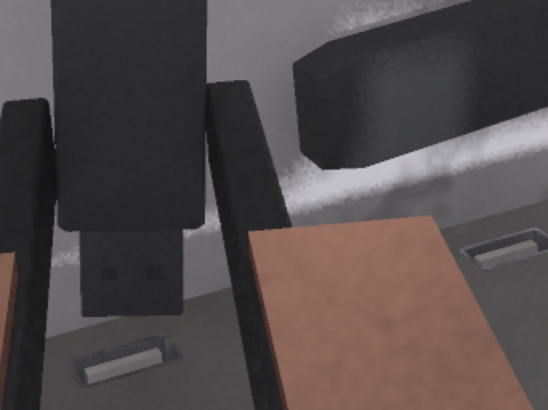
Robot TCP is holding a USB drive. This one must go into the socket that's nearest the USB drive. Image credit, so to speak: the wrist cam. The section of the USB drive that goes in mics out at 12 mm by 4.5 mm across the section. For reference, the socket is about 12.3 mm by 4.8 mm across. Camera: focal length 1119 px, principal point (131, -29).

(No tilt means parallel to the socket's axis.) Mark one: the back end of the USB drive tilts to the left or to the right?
right

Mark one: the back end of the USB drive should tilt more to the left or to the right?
left

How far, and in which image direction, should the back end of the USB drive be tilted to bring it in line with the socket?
2.6° to the left

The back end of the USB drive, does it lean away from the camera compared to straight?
Yes

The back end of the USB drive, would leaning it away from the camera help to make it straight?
No

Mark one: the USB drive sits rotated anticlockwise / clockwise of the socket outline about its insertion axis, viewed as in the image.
clockwise

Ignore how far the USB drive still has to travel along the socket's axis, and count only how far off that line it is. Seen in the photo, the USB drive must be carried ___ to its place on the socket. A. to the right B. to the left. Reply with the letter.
B

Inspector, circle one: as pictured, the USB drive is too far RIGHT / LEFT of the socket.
Right

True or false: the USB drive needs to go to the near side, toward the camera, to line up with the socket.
True
